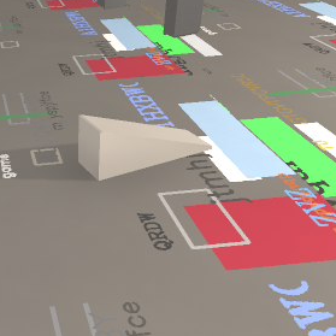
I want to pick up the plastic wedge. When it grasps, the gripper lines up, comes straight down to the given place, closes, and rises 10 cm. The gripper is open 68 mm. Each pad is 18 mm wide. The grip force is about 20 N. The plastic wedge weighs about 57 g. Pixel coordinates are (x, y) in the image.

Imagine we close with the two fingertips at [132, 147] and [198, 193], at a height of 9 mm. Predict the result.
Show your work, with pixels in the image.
Way in: a finger hits the plastic wedge at [123, 126].
Answer: A finger hits the plastic wedge on the way in.
